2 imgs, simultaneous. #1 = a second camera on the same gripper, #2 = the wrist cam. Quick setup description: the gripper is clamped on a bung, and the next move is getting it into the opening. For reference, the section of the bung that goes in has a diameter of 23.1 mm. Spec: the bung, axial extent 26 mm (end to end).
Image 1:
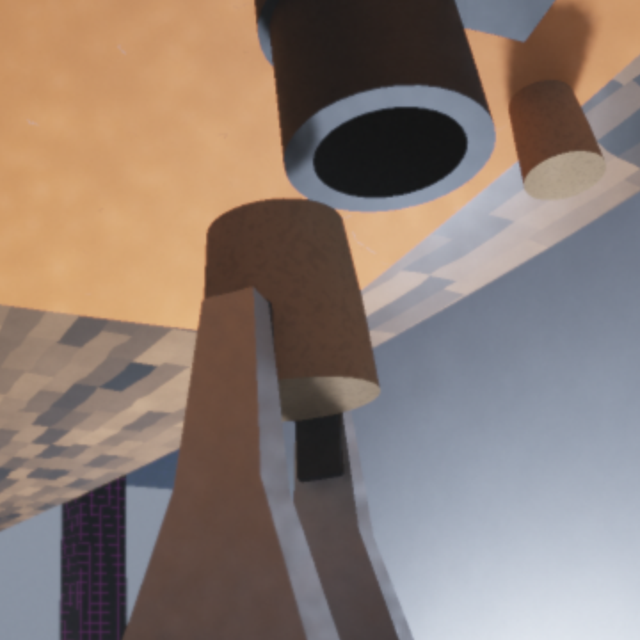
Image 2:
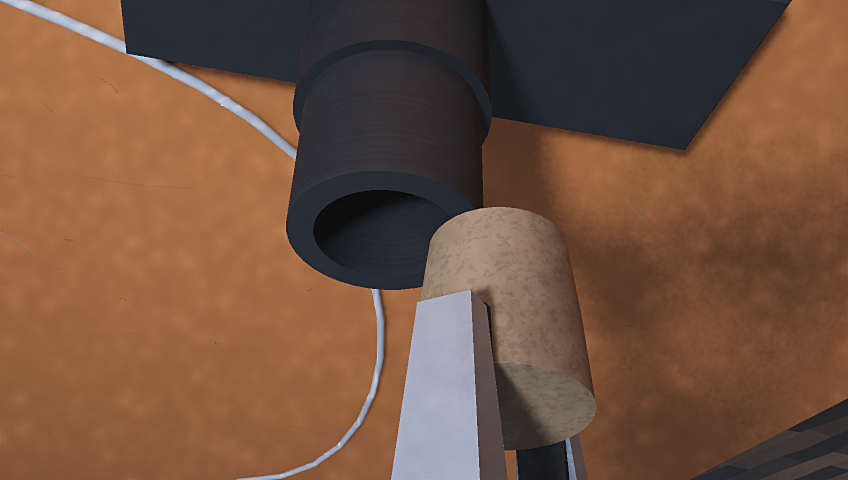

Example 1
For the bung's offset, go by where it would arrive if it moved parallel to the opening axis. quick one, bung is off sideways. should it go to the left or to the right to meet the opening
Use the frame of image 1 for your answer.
to the right

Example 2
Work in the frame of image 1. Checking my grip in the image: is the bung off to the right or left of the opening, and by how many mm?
Left, 18.8 mm

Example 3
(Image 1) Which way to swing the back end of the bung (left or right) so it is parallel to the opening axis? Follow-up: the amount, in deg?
Left, 1 degree

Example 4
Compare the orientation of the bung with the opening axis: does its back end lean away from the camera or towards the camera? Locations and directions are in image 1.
Away

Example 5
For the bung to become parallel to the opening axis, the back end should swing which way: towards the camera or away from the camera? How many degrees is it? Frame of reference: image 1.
Towards, 3 degrees

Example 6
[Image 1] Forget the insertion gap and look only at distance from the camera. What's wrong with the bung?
Too far from the camera.

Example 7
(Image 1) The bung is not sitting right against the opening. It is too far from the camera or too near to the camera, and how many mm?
Too far from the camera, by 3.7 mm.

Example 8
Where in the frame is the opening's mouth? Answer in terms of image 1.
(391, 156)

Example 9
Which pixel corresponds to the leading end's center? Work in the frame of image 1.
(275, 232)

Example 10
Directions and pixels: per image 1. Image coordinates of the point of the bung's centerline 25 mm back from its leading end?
(291, 394)

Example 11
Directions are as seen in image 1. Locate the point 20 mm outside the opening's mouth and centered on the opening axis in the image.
(412, 275)

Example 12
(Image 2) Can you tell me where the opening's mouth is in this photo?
(385, 236)

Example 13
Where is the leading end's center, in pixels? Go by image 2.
(497, 252)

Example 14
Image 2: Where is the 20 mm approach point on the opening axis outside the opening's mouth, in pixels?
(378, 343)

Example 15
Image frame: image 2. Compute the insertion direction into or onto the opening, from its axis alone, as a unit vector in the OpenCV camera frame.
[0.02, -0.81, 0.59]

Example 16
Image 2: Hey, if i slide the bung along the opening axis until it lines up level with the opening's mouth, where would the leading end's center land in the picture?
(495, 209)

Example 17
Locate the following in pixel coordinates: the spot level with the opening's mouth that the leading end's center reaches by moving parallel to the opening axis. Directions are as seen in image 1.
(271, 185)
